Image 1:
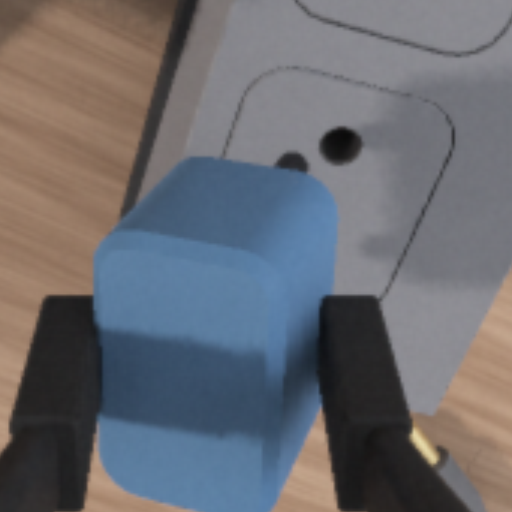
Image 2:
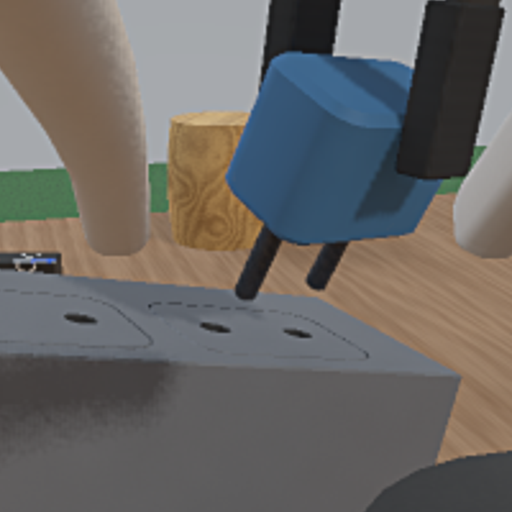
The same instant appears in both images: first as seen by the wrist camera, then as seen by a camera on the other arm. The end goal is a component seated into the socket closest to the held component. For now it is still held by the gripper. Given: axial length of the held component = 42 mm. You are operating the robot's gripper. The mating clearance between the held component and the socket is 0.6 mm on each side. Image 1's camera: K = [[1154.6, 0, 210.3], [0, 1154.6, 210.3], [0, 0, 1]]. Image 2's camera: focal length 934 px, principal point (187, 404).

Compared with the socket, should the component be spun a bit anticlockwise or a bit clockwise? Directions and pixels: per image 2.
clockwise
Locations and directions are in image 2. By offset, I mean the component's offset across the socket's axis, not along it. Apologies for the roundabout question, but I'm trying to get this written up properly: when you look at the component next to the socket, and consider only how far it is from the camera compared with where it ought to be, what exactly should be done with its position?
Move it farther from the camera
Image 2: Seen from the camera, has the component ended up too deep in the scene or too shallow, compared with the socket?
Too shallow
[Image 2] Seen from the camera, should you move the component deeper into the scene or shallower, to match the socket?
Deeper
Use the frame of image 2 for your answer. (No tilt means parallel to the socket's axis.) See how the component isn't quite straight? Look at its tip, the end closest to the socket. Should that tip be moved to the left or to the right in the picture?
Right
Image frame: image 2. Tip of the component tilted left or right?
Left
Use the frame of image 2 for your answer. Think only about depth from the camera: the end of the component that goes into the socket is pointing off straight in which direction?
Away from the camera
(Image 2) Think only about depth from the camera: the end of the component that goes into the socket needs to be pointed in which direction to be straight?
Toward the camera
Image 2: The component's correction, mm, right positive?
-3 mm
